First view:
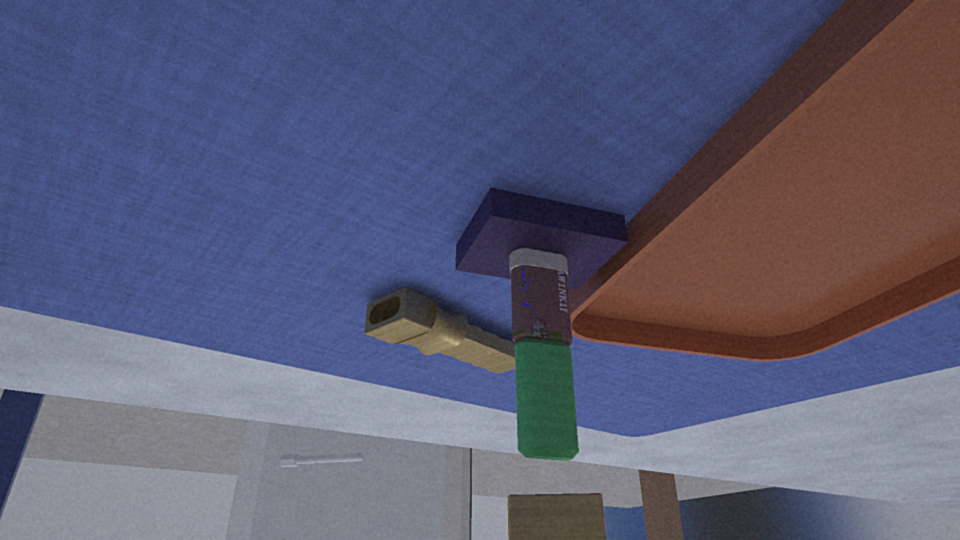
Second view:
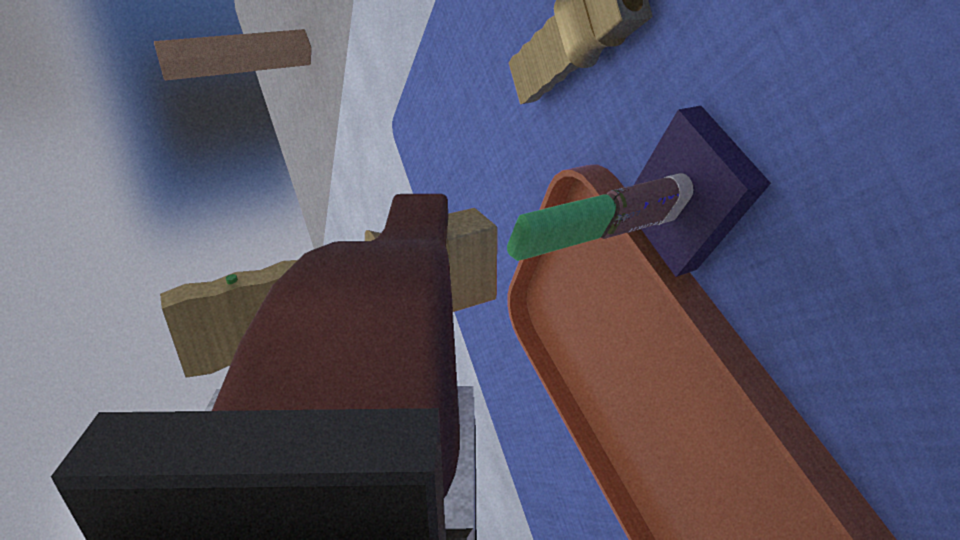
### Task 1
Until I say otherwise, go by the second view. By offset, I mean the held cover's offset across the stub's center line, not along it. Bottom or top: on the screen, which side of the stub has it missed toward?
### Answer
bottom
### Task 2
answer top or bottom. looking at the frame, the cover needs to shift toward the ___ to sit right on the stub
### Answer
top
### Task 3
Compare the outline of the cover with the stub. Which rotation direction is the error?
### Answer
Counterclockwise
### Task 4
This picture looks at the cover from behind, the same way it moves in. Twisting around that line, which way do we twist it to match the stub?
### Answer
Clockwise.
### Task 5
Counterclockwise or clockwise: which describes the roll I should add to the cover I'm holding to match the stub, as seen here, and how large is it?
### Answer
Clockwise, 25.7°.
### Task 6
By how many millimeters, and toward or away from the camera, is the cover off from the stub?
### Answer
1 mm toward the camera.
